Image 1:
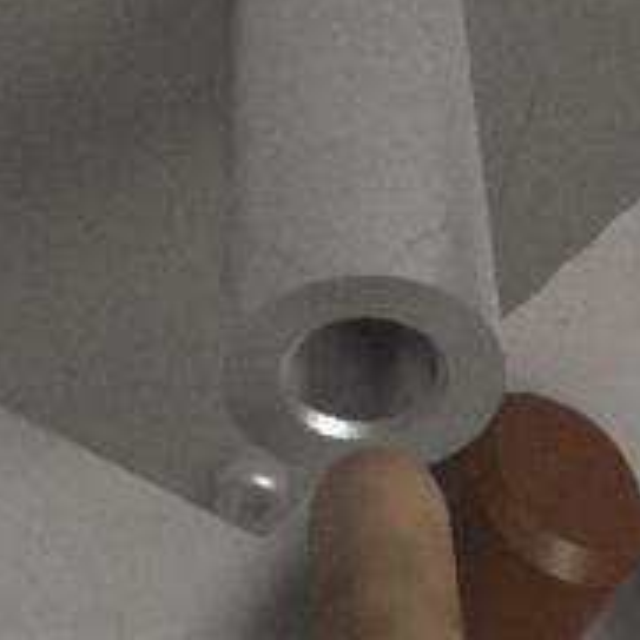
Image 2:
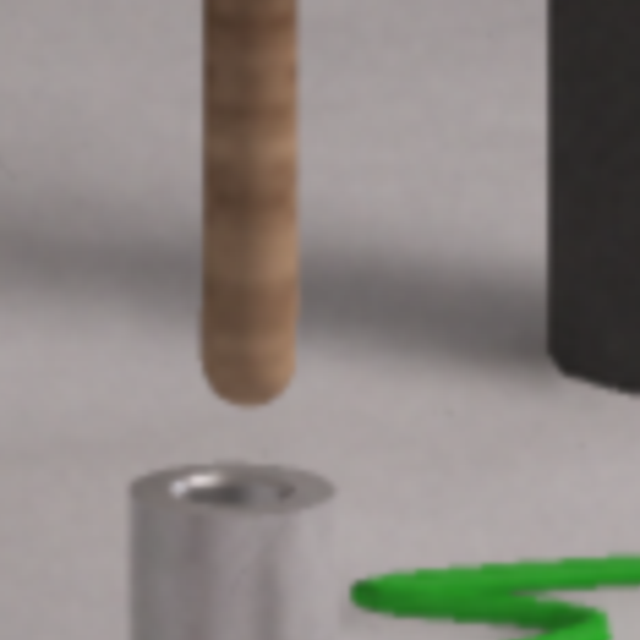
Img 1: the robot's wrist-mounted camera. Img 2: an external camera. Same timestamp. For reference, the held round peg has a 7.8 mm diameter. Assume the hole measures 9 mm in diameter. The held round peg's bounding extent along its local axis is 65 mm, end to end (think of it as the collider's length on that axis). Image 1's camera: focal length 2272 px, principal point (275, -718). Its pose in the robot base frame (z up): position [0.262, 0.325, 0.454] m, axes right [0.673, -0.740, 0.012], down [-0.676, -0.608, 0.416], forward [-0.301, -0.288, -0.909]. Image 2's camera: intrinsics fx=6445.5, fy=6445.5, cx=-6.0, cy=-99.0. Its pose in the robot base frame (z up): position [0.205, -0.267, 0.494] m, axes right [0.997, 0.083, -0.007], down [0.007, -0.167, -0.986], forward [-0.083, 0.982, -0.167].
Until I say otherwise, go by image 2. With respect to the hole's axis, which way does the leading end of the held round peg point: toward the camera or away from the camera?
Away

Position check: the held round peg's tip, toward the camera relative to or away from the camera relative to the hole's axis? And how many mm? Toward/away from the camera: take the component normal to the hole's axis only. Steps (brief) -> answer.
Image 2: leading end at (248, 405), hole at (232, 489)
Image 1: leading end at (372, 463), hole at (363, 379)
Let g be the gap along the axis, d the offset away from image 2's camera, and s the offset to the right in image 2
s ≈ 1.3 mm
In image 2 it looks 6.9 mm out along the axis: 0.97 g + 0.26 d = 6.9
In image 1 it looks 0.3 mm across the axis (right is positive): -0.73 d + 0.68 s = 0.3
Solving: g = 6.9 mm, d = 0.8 mm
=> Away, 0.8 mm

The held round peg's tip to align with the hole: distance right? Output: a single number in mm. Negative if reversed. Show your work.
Leading end at (248, 405), hole at (232, 489)
Gap along the axis ≈ 6.9 mm
Pushed straight in, it lands at (248, 486)
Its miss has a component of 16.1 px right
Scale that way ≈ 12.26 px/mm
Offset = 16.1 / 12.26 = 1.3 mm
=> -1.3

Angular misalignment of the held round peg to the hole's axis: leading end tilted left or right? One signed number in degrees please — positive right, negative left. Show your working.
Leading end at (248, 405)
30 mm back along its center line: (250, 46)
If it were straight, that would be at (248, 43)
The difference has a component of 2.5 px right
At about 12.41 px/mm, that's 2.5 / 12.41 = 0.2 mm
Its back end leans asin(0.2 / 30) = 0° that way
=> 0

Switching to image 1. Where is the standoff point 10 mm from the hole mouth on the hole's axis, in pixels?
(372, 533)

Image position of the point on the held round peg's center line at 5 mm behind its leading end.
(380, 546)

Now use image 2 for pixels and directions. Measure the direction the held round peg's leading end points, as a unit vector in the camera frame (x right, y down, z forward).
[0.00, 0.98, 0.20]

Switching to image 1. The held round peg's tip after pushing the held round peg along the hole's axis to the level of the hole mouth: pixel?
(366, 360)

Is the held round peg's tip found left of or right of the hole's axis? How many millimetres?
Right, 0.3 mm
